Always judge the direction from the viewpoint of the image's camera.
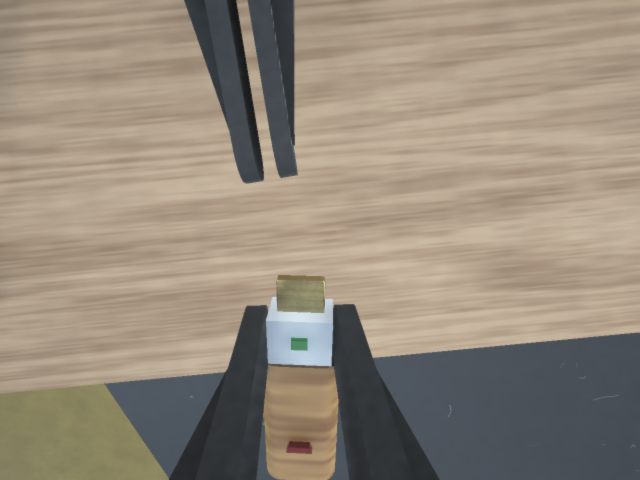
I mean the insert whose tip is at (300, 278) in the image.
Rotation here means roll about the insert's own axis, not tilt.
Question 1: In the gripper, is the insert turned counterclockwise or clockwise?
clockwise
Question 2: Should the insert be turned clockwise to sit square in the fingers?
no
